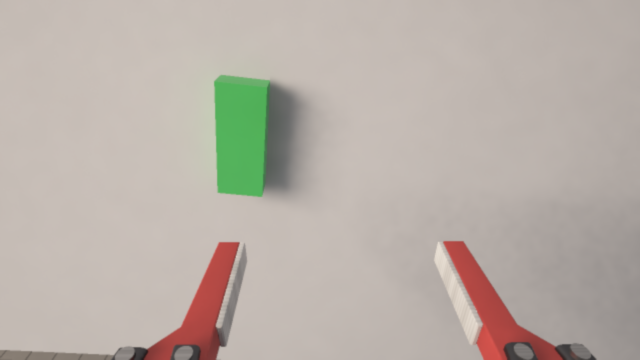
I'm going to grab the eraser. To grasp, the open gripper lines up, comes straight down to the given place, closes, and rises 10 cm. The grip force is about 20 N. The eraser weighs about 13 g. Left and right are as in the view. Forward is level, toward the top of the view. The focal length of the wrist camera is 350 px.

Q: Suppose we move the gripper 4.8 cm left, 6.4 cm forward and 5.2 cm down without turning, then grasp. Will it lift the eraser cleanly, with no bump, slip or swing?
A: No

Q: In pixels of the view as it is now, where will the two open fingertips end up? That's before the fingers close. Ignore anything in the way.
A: (139, 54) and (312, 54)

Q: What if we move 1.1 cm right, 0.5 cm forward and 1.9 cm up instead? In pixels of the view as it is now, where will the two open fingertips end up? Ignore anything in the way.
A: (269, 276) and (488, 275)

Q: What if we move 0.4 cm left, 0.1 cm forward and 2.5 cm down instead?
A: (247, 211) and (411, 211)

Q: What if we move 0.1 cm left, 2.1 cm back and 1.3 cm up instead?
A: (243, 315) and (434, 314)
